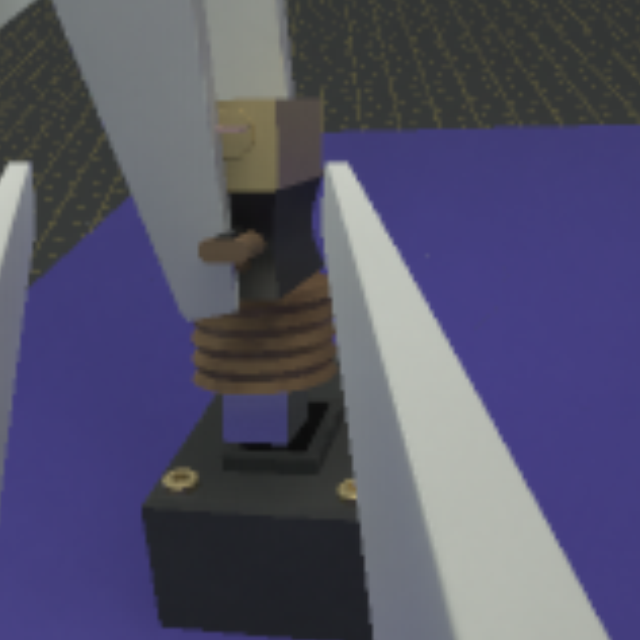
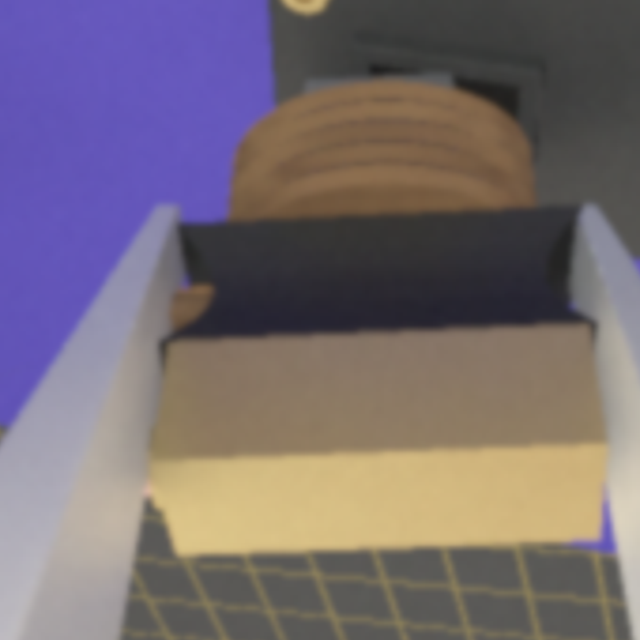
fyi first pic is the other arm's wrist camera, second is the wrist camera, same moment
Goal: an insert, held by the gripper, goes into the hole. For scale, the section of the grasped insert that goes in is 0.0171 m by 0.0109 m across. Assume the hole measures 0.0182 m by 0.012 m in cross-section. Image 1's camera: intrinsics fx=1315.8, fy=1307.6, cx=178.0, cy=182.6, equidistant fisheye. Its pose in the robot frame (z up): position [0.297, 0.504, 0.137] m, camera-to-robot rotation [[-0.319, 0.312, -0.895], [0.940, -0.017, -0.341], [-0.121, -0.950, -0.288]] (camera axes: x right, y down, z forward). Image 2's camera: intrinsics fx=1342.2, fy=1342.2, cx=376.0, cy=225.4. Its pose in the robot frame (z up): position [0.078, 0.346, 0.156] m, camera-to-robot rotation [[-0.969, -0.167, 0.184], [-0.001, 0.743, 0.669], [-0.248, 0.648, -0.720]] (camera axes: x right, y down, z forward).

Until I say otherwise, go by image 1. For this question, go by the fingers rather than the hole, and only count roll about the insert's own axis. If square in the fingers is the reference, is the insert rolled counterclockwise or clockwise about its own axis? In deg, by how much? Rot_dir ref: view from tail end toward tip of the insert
3.5 degrees counterclockwise

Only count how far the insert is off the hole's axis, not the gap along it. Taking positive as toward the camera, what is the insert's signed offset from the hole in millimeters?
+6.2 mm

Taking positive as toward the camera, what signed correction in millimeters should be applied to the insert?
-6.2 mm

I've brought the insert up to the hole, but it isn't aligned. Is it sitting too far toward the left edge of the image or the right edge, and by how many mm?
The left edge, 3.2 mm

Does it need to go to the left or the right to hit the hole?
right

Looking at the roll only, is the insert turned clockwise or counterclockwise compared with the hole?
counterclockwise

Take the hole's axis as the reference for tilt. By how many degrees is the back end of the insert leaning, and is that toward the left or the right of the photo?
4.7°, toward the right.

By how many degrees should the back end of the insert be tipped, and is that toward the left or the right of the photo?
4.7°, toward the left.

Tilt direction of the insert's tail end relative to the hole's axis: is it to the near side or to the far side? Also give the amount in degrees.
13.6 degrees to the far side
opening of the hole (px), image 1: (285, 425)
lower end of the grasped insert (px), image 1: (267, 431)
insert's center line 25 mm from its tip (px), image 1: (263, 285)
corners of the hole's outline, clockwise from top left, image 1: (265, 400), (330, 402), (306, 452), (237, 449)
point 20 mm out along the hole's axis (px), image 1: (274, 321)
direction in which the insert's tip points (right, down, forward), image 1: [0.03, 1.00, 0.06]
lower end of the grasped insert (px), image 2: (381, 111)
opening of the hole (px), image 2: (442, 115)
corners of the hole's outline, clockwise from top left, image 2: (368, 63), (520, 86), (513, 166), (368, 143)
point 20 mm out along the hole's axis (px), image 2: (403, 223)
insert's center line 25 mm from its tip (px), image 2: (381, 257)
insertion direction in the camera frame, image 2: [0.25, -0.65, 0.72]
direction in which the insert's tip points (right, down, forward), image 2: [0.00, -0.67, 0.74]
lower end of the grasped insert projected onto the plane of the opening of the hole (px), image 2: (386, 99)
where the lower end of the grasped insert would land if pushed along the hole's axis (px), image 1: (268, 444)
